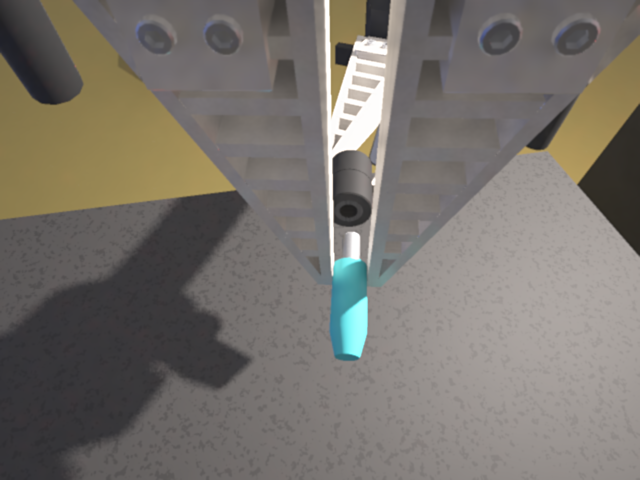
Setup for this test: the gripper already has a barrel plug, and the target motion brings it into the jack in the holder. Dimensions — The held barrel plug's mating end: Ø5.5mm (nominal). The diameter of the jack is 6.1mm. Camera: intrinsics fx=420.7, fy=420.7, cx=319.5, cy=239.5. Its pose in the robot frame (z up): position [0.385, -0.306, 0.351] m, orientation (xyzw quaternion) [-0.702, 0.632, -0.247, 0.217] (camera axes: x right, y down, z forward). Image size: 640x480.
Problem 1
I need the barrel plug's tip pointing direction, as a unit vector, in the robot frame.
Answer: [0.99, 0.02, 0.11]

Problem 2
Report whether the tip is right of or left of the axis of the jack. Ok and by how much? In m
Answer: 0.0012 m right

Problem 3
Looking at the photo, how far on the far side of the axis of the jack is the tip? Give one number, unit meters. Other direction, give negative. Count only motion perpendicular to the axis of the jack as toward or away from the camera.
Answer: -0.0006

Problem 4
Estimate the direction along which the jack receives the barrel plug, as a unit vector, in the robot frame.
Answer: [1.00, 0.00, -0.07]

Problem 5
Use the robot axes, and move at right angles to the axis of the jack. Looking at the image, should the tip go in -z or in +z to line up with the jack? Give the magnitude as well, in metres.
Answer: 0.0007 m -z

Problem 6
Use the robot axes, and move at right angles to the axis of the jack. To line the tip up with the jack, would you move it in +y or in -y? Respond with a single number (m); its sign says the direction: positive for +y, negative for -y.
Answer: 0.0011

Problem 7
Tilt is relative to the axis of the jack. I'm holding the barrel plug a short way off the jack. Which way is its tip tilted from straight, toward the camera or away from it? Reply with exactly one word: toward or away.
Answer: toward

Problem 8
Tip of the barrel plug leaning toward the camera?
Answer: Yes

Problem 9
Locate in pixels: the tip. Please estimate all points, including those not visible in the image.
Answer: (351, 235)

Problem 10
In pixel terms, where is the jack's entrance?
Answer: (348, 211)

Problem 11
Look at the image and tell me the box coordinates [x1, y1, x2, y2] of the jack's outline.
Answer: [339, 204, 357, 217]

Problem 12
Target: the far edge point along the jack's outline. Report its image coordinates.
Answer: (348, 217)

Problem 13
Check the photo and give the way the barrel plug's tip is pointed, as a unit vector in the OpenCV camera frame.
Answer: [0.07, -0.84, 0.53]

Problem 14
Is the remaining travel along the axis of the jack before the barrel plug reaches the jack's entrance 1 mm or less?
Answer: no

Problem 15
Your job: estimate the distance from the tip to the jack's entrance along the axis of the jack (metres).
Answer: 0.0116

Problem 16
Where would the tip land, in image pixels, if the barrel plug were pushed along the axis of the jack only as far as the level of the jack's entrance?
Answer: (352, 209)
